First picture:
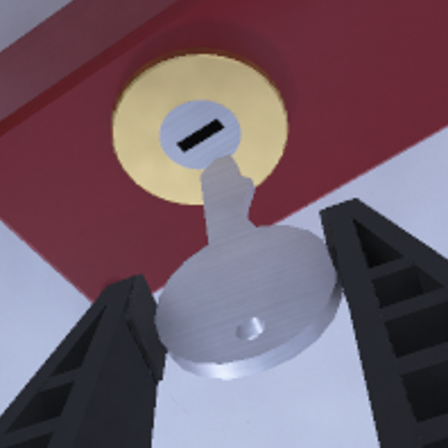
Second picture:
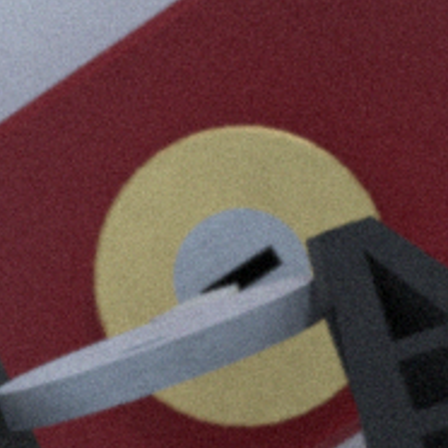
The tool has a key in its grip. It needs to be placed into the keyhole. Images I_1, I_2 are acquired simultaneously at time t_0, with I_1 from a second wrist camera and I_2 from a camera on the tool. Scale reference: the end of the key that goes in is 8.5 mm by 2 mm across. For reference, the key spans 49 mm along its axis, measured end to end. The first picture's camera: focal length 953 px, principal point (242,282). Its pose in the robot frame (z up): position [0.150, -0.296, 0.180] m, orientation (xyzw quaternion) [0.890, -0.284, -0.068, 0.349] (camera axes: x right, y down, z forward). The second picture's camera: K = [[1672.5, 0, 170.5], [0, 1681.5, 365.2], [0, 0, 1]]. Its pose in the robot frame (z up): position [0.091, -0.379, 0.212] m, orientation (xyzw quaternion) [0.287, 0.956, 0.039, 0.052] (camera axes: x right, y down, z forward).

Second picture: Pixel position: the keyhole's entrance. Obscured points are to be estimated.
(241,277)
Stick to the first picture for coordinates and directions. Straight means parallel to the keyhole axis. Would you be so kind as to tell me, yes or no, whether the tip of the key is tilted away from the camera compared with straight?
Yes
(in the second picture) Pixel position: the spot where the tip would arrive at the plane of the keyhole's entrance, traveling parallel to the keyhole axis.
(207,298)
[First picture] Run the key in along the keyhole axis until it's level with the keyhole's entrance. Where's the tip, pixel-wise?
(220,124)
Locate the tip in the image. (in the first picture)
(224,161)
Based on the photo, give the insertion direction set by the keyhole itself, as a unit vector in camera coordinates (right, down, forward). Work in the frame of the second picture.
[0.08, -0.10, 0.99]
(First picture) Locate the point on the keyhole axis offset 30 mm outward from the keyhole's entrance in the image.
(208,241)
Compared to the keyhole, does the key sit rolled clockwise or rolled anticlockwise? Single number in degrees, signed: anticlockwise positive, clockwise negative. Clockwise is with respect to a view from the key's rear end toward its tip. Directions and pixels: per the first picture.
-13.9
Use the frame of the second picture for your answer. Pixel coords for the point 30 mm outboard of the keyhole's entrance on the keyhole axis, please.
(229,295)
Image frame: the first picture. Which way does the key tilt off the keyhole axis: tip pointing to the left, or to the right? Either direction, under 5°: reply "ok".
ok
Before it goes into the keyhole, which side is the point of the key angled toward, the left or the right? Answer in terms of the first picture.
It's angled toward the left.
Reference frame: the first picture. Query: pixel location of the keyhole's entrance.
(200,135)
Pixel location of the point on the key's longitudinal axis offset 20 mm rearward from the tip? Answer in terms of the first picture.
(236,232)
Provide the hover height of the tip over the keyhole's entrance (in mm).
11.6 mm
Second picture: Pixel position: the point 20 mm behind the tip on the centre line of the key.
(181,328)
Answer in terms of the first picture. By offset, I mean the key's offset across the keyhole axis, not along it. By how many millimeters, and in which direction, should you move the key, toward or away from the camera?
2.0 mm away from the camera
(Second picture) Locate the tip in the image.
(201,306)
